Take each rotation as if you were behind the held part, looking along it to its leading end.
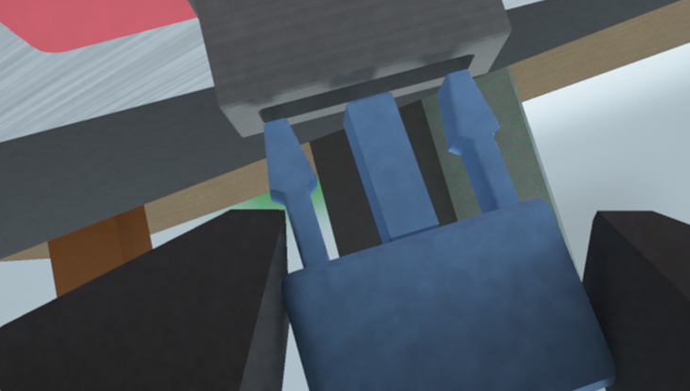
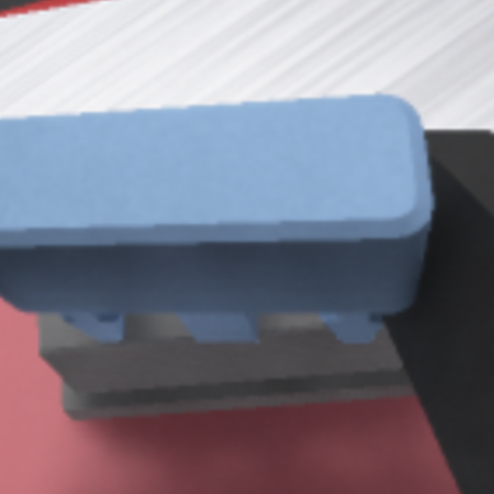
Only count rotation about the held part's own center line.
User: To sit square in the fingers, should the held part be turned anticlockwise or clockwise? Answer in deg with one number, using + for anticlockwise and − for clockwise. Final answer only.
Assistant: 4
